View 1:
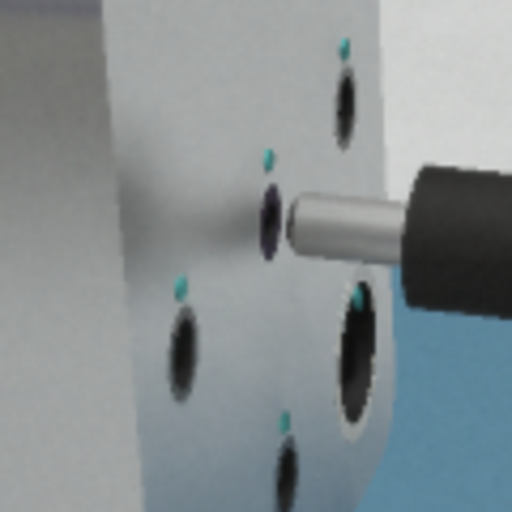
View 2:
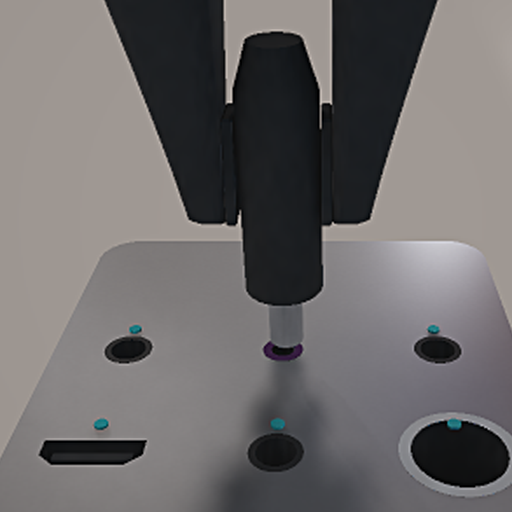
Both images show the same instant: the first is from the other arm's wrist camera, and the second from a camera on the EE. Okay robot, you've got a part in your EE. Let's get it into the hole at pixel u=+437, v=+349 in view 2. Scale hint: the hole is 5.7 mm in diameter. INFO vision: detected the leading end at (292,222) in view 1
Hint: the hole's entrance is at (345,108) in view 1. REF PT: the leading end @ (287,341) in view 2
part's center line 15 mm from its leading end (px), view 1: (465,241)
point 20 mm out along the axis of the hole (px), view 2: (445,241)
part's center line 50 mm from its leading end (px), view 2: (273,40)
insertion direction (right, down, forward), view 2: [0.00, 0.90, 0.44]
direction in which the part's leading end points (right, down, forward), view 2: [0.02, 0.88, 0.47]
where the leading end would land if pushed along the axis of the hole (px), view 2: (287,350)
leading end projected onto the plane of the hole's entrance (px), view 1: (272,221)
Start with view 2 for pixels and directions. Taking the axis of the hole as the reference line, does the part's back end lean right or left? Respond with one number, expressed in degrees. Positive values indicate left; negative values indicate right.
+1
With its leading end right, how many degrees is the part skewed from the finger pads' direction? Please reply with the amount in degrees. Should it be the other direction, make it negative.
+1
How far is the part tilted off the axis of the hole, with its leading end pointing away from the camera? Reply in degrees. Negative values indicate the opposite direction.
+2
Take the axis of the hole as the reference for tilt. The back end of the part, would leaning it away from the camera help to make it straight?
Yes
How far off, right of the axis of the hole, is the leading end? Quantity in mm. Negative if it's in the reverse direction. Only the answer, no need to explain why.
-24.7
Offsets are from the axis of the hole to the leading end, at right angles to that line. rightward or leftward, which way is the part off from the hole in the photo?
leftward
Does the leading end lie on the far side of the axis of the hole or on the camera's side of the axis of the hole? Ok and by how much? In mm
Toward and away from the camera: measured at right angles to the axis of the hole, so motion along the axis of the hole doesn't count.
camera's side, 1.7 mm
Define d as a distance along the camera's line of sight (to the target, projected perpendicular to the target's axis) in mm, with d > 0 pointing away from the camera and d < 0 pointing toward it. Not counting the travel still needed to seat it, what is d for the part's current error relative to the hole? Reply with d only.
-1.7
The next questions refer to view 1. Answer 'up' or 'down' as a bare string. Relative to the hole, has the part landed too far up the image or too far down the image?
down
